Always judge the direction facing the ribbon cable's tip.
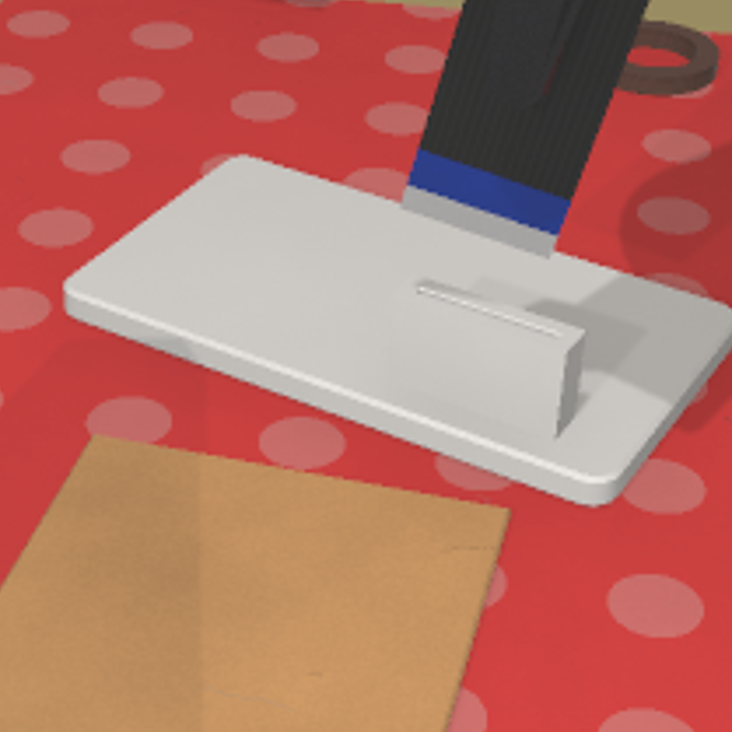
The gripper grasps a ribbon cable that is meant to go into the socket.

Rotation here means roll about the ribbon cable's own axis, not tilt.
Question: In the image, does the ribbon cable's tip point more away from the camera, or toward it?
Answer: Away

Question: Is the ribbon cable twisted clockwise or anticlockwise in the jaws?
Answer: Clockwise
